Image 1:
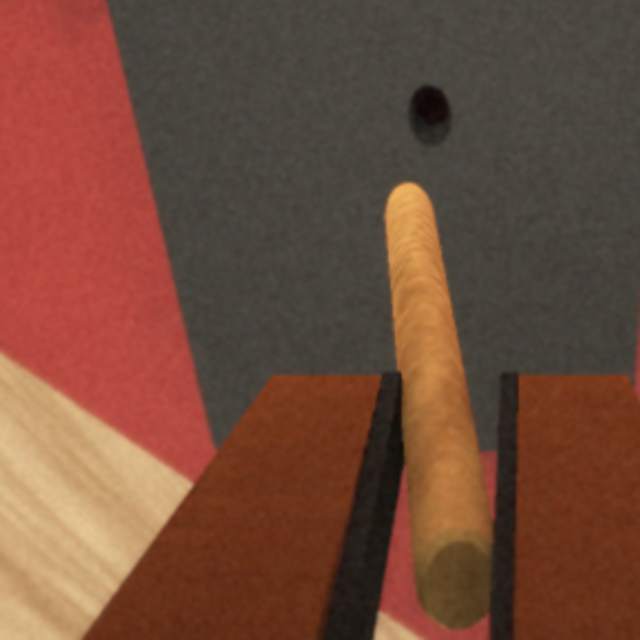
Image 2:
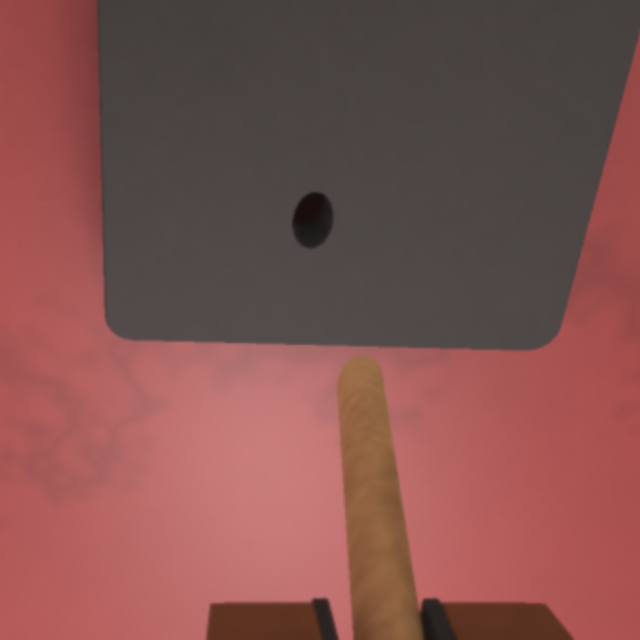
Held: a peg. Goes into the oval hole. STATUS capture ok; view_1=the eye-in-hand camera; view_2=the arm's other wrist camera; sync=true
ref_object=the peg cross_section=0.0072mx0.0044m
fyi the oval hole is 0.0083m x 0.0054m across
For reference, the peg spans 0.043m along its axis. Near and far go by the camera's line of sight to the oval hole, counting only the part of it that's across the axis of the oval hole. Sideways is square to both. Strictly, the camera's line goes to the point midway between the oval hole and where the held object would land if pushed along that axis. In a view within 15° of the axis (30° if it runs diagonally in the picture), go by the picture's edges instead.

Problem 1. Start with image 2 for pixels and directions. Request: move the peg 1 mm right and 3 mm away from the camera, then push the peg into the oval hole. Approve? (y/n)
No. That move goes the wrong way. Tilt the peg's tail end 7° right, pivoting on its tip. Shift the peg 1 mm right and 3 mm toward the camera. Then push it straight in.
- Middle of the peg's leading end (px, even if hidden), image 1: x=409, y=217
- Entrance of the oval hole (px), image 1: x=429, y=117
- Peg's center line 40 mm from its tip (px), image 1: x=453, y=544
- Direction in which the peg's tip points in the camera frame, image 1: [-0.18, -0.48, 0.86]
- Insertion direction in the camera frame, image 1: [-0.05, -0.50, 0.86]
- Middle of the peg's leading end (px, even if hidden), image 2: x=359, y=383
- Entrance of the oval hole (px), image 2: x=312, y=220
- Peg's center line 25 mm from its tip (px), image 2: x=382, y=591
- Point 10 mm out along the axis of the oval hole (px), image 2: x=324, y=252
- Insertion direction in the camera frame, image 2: [0.05, -0.43, 0.90]
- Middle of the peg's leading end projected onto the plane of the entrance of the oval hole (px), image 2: x=311, y=240
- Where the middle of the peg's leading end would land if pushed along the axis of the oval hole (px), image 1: x=427, y=94
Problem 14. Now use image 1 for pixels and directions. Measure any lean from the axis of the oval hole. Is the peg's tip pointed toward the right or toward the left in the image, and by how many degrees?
Toward the left, 7°
